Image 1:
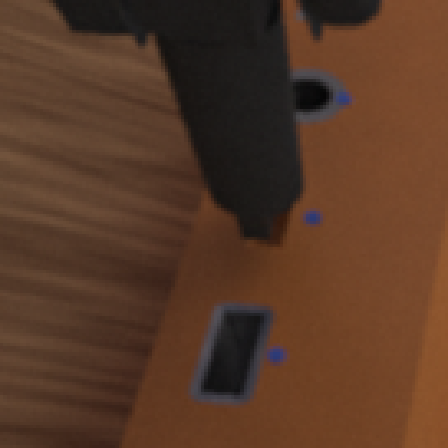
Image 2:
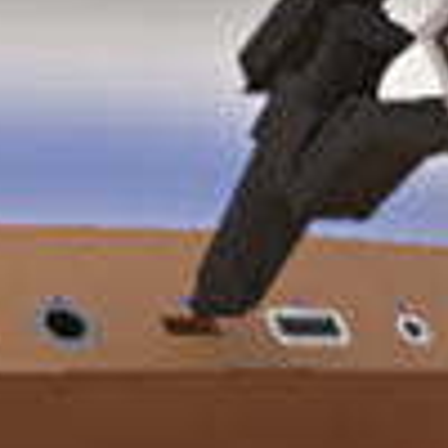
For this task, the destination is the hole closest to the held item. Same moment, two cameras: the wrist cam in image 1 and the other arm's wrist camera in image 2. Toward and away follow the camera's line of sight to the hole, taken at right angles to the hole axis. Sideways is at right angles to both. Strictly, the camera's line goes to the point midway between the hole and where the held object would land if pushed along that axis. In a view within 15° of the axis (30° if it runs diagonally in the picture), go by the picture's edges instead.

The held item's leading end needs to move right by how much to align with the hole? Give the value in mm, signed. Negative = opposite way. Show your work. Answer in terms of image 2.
Tip at (215, 311), hole at (192, 324)
Gap along the axis ≈ 3.3 mm
Pushed straight in, it lands at (207, 324)
Its miss has a component of 12.5 px right
Scale that way ≈ 6.32 px/mm
Offset = 12.5 / 6.32 = 2.0 mm
Answer: -2.0

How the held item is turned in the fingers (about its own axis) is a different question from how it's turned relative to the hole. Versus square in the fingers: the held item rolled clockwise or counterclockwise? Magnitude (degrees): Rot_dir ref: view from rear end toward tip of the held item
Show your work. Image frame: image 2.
Across its tip, its midline runs from (190, 311) to (239, 311)
Square in the fingers, that would run from (190, 311) to (239, 310)
So it's rolled about 0°
Answer: 0°

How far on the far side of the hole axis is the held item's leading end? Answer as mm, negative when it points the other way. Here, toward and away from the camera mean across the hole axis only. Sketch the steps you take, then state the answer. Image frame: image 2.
Image 2: tip at (215, 311), hole at (192, 324)
Image 1: tip at (263, 213), hole at (272, 214)
Let g be the gap along the axis, d the offset away from image 2's camera, and s the offset to the right in image 2
s ≈ 2.0 mm
In image 2 it looks 3.7 mm out along the axis: 0.75 g + 0.66 d = 3.7
In image 1 it looks 0.4 mm out along the axis: 0.69 g - 0.66 d - 0.29 s = 0.4
Solving: g = 3.3 mm, d = 1.9 mm
Answer: 1.9

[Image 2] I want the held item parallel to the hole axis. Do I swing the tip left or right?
Left

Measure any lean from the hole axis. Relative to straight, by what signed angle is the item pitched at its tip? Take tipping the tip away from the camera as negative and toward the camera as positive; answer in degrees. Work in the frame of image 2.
+3°

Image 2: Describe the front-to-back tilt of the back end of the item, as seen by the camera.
Leaning away from the camera
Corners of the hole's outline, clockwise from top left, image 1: (266, 185), (294, 188), (278, 245), (249, 242)
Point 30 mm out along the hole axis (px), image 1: (209, 19)
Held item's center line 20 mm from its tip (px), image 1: (234, 90)
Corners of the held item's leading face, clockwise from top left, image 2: (187, 304), (236, 304), (243, 317), (194, 318)
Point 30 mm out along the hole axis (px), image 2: (273, 193)
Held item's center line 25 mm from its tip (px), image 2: (280, 194)
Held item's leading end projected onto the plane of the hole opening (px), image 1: (268, 231)

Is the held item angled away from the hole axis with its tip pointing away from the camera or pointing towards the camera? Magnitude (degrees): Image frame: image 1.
2° away

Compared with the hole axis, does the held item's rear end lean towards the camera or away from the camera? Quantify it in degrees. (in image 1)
2° towards
